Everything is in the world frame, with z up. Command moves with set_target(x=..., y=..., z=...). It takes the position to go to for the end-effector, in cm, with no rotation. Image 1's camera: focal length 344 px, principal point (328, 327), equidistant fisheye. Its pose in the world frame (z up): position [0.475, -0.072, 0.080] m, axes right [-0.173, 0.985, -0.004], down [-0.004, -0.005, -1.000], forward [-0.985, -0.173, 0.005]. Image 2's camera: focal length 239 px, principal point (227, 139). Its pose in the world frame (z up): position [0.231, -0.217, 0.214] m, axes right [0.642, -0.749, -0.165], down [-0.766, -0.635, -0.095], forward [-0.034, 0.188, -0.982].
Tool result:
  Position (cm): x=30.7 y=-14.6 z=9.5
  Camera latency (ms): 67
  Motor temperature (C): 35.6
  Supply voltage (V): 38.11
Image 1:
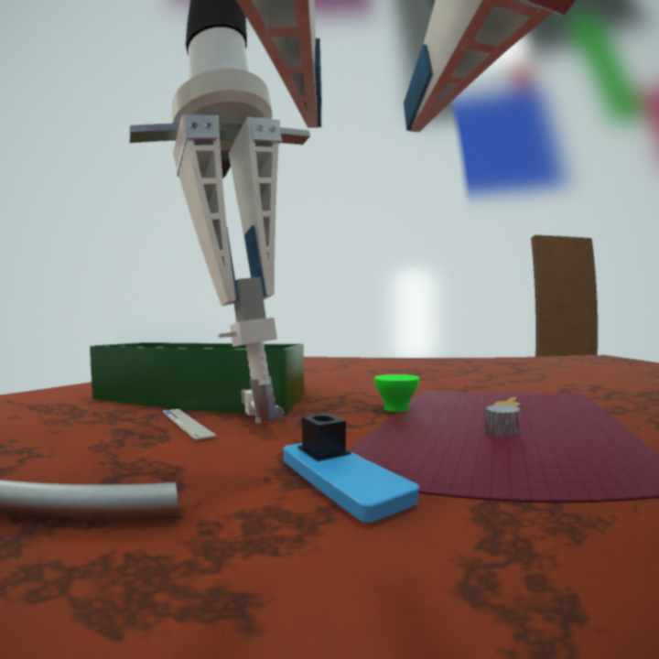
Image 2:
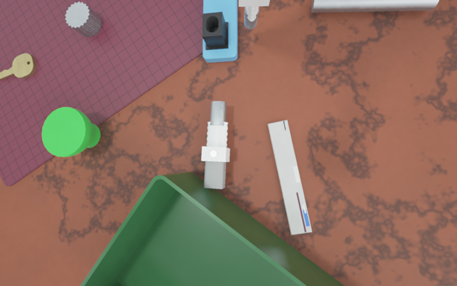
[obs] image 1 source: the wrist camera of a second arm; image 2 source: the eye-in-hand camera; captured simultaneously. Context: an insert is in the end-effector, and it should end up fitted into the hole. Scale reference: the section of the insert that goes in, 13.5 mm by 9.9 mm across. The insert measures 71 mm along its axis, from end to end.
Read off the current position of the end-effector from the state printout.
x=30.7 y=-14.6 z=9.5

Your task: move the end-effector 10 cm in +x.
set_target(x=40.7, y=-14.6, z=9.5)
